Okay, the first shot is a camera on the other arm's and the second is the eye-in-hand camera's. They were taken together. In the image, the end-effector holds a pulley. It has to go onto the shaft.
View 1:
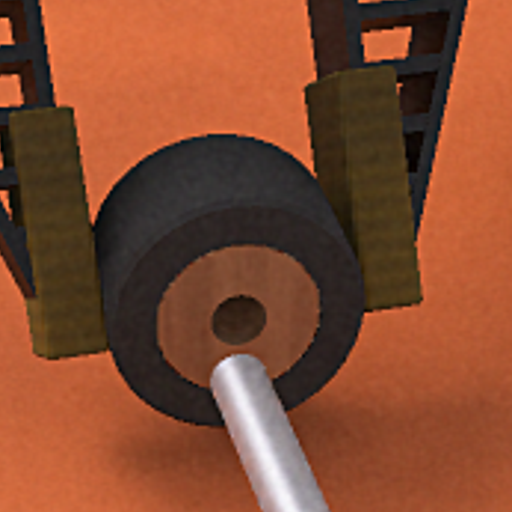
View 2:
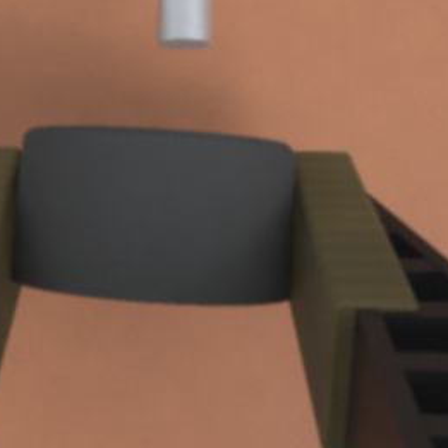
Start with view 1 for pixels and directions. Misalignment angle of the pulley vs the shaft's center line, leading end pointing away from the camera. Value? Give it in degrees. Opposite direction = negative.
-3

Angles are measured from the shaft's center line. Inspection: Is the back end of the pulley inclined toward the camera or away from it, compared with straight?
The back end is inclined 3° away from the camera.

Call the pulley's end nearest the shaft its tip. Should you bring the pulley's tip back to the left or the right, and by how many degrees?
The right, 2°

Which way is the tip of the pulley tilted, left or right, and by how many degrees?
Left, 2 degrees

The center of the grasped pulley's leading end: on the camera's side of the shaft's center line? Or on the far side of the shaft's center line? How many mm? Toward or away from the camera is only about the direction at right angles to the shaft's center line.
1.1 mm to the far side

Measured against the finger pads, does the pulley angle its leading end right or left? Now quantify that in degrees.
3 deg left
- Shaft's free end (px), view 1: [238, 378]
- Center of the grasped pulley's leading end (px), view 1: [238, 320]
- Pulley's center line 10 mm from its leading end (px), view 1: [224, 281]
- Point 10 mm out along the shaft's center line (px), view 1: [218, 334]
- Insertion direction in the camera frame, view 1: [0.27, 0.67, -0.69]
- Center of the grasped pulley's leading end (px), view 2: [158, 138]
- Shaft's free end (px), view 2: [184, 44]
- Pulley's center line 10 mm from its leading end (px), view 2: [154, 217]
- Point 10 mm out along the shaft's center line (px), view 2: [184, 118]
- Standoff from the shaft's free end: 12.5 mm
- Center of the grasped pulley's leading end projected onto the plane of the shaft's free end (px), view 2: [159, 44]
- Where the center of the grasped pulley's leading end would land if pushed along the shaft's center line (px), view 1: [263, 374]
